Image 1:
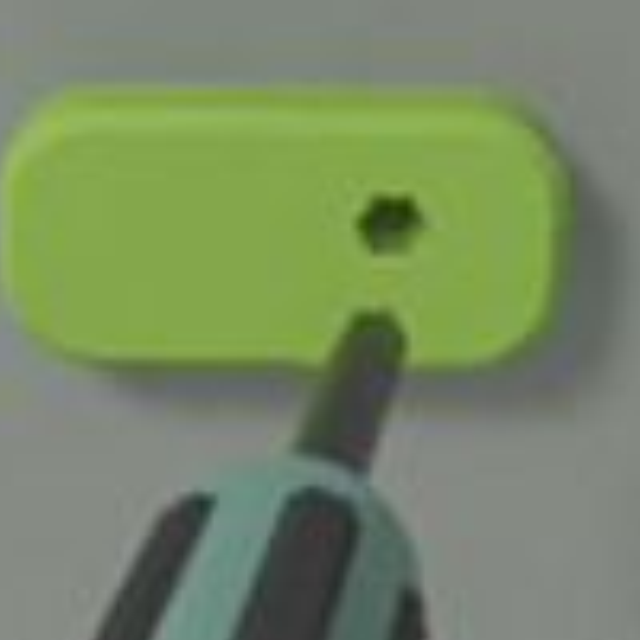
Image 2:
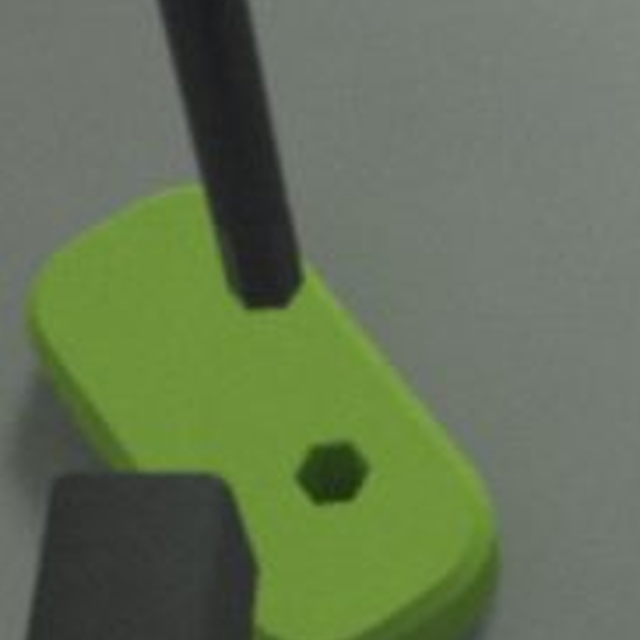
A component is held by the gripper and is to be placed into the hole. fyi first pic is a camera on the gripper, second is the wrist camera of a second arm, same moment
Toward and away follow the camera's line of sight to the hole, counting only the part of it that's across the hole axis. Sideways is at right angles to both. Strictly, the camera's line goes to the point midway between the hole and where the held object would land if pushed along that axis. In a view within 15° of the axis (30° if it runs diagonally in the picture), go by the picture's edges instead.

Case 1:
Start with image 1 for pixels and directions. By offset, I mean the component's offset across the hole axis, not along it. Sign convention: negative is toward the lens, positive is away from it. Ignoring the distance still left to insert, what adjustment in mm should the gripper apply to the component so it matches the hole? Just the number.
1.0
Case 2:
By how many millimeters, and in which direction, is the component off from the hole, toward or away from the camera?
1.0 mm toward the camera
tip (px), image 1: (373, 340)
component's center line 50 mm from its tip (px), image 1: (299, 544)
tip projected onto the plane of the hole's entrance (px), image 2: (325, 451)
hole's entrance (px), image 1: (392, 228)
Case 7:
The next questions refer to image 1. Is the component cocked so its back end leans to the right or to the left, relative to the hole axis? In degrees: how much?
left, 6 deg
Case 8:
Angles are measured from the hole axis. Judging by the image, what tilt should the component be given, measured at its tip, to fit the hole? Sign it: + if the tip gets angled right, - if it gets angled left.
-6°
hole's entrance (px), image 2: (331, 473)
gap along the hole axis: 29.3 mm
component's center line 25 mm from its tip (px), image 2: (217, 64)
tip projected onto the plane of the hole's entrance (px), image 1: (369, 220)
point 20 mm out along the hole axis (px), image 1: (397, 307)
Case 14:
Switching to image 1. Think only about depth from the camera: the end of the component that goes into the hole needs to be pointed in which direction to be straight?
Toward the camera
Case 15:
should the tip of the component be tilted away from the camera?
no
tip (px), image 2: (267, 288)
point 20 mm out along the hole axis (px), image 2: (294, 368)
